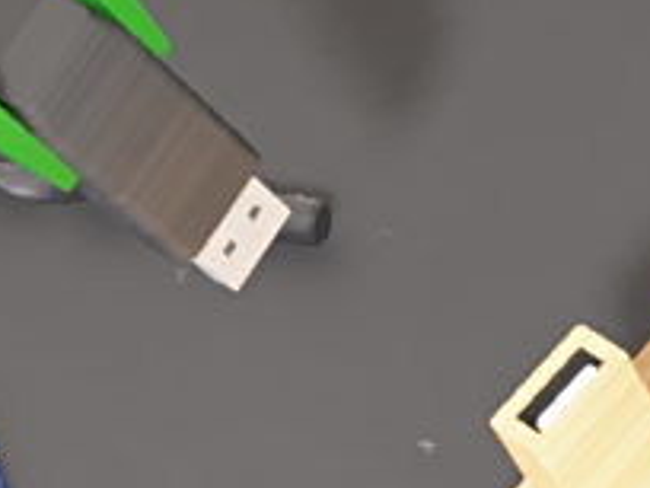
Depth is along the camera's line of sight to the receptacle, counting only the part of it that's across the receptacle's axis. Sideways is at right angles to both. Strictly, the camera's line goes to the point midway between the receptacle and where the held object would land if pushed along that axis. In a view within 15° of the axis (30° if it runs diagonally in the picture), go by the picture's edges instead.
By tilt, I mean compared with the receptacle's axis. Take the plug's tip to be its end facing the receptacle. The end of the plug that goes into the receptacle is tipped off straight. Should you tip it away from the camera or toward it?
toward
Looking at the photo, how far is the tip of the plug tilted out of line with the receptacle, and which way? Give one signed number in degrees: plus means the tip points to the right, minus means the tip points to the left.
8.8°
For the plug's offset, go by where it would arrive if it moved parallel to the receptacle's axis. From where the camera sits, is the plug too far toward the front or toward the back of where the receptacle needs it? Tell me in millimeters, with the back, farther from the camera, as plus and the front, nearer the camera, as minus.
+29.9 mm
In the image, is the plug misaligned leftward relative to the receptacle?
Yes
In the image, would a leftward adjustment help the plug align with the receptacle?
No
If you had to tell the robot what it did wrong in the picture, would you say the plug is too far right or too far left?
I'd say it's too far left.
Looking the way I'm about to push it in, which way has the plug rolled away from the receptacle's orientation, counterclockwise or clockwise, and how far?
Counterclockwise, 4.9°.
